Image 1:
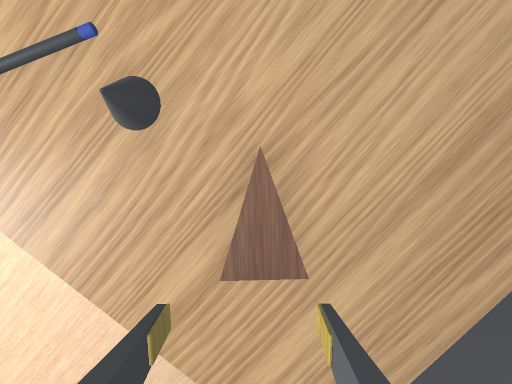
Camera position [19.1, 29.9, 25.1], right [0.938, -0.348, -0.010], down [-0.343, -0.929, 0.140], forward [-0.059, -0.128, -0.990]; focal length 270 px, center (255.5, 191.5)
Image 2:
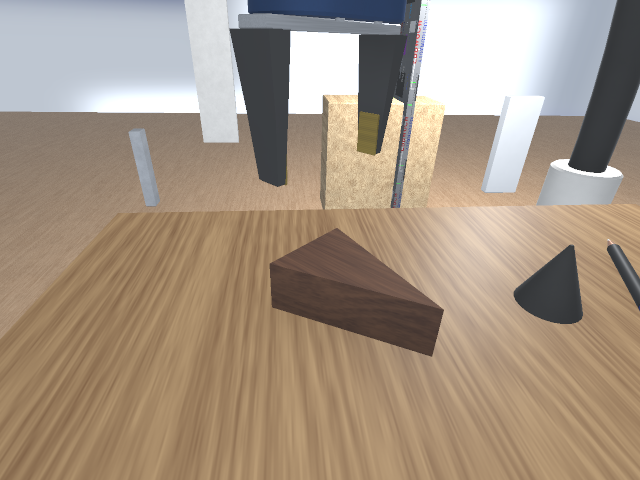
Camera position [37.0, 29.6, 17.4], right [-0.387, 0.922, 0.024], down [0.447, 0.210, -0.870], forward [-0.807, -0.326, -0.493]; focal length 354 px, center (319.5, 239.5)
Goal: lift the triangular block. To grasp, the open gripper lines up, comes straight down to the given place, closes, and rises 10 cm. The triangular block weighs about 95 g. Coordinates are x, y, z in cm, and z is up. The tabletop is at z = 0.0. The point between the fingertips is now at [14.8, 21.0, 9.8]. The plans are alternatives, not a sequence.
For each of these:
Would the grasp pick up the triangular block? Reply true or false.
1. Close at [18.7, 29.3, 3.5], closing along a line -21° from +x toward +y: true
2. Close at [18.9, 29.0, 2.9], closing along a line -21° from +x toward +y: true
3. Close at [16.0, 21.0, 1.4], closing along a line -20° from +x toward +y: true
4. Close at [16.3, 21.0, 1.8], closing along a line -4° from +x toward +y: true
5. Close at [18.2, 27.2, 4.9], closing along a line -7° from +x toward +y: false
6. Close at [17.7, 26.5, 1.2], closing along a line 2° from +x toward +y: true
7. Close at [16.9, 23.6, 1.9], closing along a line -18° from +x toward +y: true
